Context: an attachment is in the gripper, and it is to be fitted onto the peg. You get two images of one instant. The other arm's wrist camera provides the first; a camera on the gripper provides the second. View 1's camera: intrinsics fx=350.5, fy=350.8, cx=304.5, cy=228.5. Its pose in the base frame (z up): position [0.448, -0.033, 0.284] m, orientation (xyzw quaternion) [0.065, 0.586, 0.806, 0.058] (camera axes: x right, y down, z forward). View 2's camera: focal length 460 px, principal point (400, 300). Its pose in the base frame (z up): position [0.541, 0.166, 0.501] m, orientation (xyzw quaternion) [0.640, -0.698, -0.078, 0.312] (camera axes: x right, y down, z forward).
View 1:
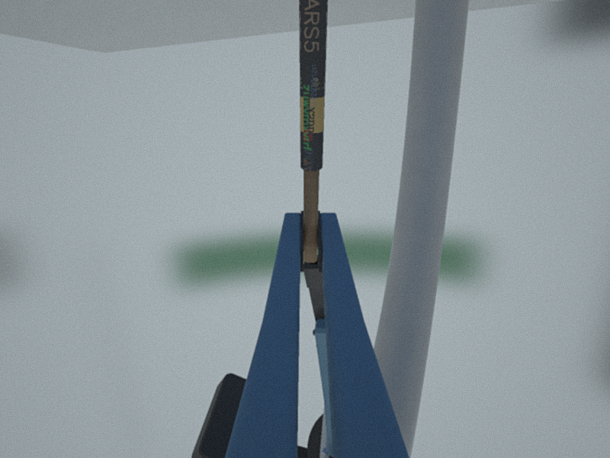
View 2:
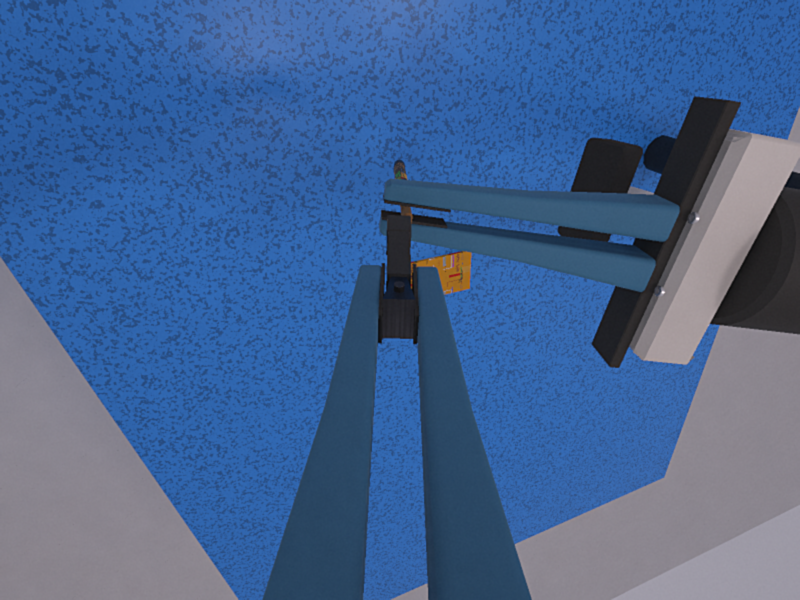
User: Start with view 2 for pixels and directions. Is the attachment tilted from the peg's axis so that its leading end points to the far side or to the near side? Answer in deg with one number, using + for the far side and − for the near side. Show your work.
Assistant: If it were straight, the attachment would be seen about 19° from end-on
It's seen about 27° from end-on
Its tail end leans 27 - 19 = 8° to the far side, so its leading end points to the near side
Final answer: -8
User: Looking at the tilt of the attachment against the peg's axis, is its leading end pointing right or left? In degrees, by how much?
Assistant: 3° right
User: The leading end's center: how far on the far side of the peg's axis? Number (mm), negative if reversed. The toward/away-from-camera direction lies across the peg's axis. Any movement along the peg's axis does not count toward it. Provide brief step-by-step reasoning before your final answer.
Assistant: View 2: leading end at (398, 228), peg at (407, 220)
View 1: leading end at (316, 261), peg at (310, 260)
Let g be the gap along the axis, d the offset away from view 2's camera, and s the offset to the right in view 2
s ≈ -3.7 mm
In view 2 it looks 2.4 mm out along the axis: 0.3 g + 0.95 d + 0.03 s = 2.4
In view 1 it looks 0.4 mm out along the axis: 0.75 g + 0.17 d + 0.64 s = 0.4
Solving: g = 3.3 mm, d = 1.6 mm
Final answer: 1.6
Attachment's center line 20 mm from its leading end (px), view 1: (321, 292)
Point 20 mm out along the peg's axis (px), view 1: (310, 292)
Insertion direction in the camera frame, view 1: [0.00, -0.81, -0.59]
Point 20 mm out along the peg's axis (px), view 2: (410, 237)
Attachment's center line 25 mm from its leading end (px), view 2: (398, 261)
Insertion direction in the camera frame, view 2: [-0.03, -0.46, 0.89]
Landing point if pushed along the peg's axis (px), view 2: (398, 225)
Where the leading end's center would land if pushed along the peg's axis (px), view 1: (316, 255)
